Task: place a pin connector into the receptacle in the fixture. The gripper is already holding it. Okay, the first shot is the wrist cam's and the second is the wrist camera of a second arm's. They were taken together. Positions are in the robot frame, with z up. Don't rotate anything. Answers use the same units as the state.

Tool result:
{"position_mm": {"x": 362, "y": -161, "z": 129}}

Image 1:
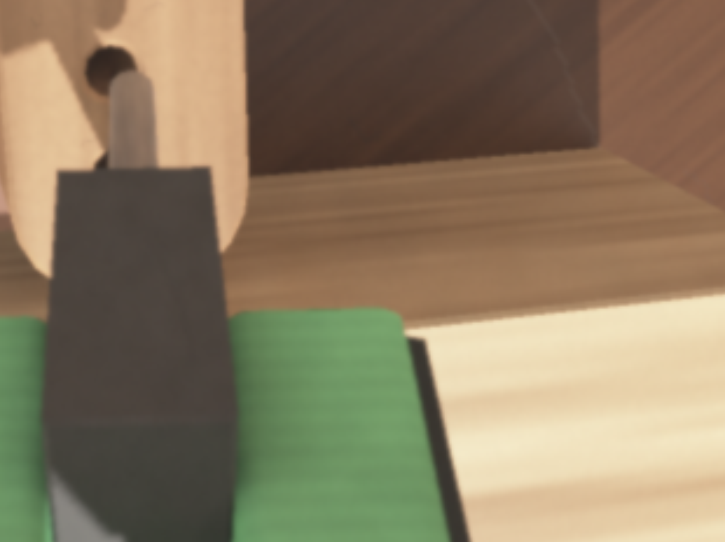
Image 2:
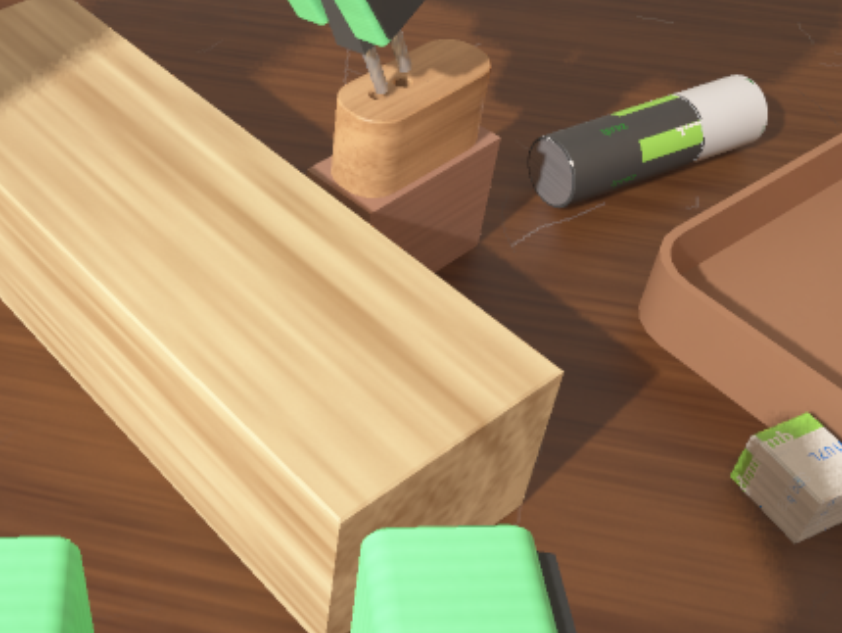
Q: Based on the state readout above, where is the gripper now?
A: {"x": 362, "y": -161, "z": 129}

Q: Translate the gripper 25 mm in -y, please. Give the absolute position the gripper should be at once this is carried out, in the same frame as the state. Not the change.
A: {"x": 362, "y": -186, "z": 129}
